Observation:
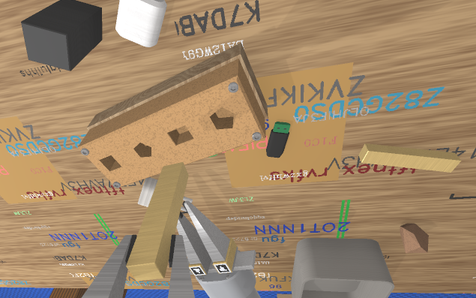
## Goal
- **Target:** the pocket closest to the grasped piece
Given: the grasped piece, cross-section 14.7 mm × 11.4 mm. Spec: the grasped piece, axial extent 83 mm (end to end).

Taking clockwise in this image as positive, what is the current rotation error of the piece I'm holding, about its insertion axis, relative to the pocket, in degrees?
+9°
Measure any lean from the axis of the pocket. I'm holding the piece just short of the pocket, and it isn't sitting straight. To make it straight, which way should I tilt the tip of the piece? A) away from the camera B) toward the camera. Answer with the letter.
B
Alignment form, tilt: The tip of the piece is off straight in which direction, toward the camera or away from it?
The tip is off straight by 7° away from the camera.
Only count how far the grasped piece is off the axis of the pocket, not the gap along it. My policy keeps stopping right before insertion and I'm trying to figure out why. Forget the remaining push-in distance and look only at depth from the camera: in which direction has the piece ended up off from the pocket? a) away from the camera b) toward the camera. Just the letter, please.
b
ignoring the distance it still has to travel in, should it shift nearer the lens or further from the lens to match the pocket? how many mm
further from the lens, 2.6 mm
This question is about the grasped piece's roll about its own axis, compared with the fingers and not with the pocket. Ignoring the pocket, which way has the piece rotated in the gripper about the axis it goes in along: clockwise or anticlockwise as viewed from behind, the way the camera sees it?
anticlockwise
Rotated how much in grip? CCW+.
+18°
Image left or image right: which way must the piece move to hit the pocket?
Image left
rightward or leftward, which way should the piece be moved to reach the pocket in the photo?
leftward
